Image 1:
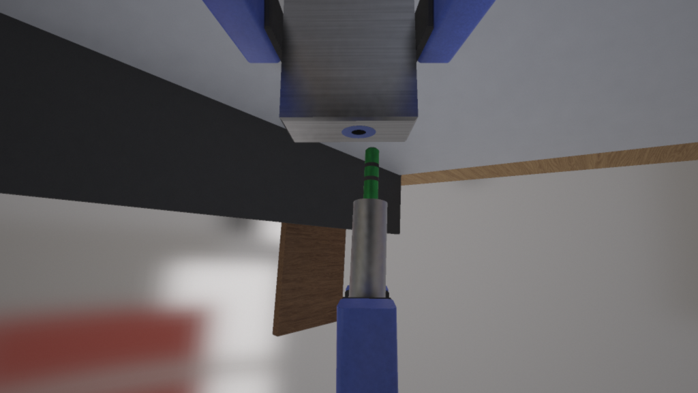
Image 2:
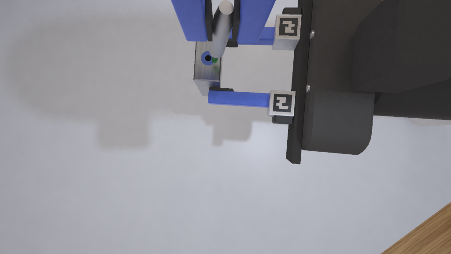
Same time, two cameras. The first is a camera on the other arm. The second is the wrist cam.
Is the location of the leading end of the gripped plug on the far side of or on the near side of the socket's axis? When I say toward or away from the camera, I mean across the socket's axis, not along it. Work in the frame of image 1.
Near side
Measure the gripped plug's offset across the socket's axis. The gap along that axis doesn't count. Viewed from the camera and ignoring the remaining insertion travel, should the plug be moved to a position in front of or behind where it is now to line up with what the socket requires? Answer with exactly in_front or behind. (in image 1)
behind
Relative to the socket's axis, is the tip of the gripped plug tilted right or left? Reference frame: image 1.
Right
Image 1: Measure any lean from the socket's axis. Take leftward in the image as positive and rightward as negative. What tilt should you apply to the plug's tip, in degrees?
2.5°
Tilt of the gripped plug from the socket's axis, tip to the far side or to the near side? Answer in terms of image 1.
Far side
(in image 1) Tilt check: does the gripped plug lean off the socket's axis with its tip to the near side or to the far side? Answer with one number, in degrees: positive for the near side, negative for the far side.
-6.5
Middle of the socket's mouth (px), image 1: (358, 132)
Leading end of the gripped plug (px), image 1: (372, 149)
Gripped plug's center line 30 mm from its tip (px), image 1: (367, 271)
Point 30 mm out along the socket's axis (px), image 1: (359, 245)
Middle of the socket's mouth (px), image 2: (208, 58)
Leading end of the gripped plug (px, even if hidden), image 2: (214, 60)
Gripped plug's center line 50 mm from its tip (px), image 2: (226, 7)
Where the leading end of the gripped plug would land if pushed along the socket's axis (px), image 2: (214, 63)
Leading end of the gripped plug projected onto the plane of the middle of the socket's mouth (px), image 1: (372, 125)
